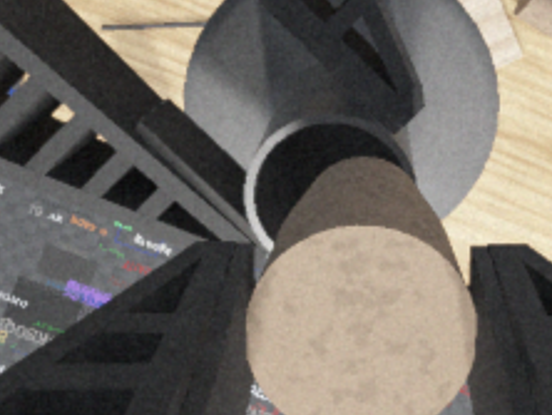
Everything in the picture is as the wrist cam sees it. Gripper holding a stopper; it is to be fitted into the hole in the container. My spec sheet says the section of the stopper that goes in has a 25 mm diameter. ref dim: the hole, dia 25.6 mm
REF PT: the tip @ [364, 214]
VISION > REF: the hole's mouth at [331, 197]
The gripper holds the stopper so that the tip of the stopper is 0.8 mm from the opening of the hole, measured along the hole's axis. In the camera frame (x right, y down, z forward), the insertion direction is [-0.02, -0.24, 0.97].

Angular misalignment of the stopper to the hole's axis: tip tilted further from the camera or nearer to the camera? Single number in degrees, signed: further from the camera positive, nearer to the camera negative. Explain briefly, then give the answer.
Tip at [364, 214]
30 mm back along its center line: [362, 295]
If it were straight, that would be at [362, 309]
The difference has a component of 13.1 px nearer to the camera
At about 7.12 px/mm, that's 13.1 / 7.12 = 1.8 mm
Its rear end leans asin(1.8 / 30) = 3° that way, so its tip points further from the camera
Answer: 3
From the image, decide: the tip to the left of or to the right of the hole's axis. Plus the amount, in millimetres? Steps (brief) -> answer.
Tip at [364, 214], hole at [331, 197]
Gap along the axis ≈ 0.8 mm
Pushed straight in, it lands at [364, 212]
Its miss has a component of 33.5 px to the right
Scale that way ≈ 6.07 px/mm
Offset = 33.5 / 6.07 = 5.5 mm
Answer: 5.5 mm right
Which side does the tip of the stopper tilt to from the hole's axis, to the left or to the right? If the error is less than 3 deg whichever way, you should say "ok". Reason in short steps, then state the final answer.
Tip at [364, 214]
30 mm back along its center line: [362, 295]
If it were straight, that would be at [362, 309]
The difference has a component of 1.4 px to the left
At about 7.87 px/mm, that's 1.4 / 7.87 = 0.2 mm
Its rear end leans asin(0.2 / 30) = 0° that way
Answer: ok
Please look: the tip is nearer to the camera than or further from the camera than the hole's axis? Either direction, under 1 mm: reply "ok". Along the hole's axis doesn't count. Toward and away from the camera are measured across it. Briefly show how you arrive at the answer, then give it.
Tip at [364, 214], hole at [331, 197]
Gap along the axis ≈ 0.8 mm
Pushed straight in, it lands at [364, 212]
Its miss has a component of 13.4 px further from the camera
Scale that way ≈ 5.66 px/mm
Offset = 13.4 / 5.66 = 2.4 mm
Answer: Further
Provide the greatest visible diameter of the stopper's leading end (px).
119
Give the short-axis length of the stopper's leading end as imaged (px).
112
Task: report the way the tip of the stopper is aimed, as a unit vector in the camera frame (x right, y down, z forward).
[-0.02, -0.18, 0.98]
